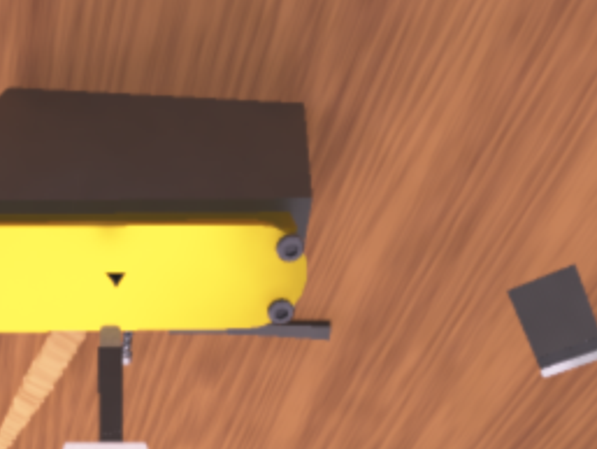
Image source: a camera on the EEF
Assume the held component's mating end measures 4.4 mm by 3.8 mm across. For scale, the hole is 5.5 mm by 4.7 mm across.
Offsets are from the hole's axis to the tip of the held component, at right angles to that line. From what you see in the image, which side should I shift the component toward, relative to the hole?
The right

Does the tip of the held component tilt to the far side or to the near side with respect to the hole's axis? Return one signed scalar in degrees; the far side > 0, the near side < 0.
0

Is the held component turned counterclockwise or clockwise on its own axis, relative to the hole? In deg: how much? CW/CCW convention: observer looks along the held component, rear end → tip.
Unclear from this view: probably between 18 deg clockwise and 16 deg counterclockwise. I'd look again from closer, or from another side.

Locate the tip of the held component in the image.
[110, 328]

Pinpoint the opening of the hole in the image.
[116, 277]

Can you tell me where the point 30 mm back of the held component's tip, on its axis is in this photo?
[110, 420]

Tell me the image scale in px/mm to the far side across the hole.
3.7

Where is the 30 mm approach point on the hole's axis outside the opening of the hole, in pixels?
[117, 350]

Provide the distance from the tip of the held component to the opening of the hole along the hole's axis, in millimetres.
21.9 mm

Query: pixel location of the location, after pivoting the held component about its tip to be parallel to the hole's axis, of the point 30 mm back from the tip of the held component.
[110, 420]

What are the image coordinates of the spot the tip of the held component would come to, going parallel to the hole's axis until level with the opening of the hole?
[110, 277]

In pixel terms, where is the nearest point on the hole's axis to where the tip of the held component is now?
[116, 328]
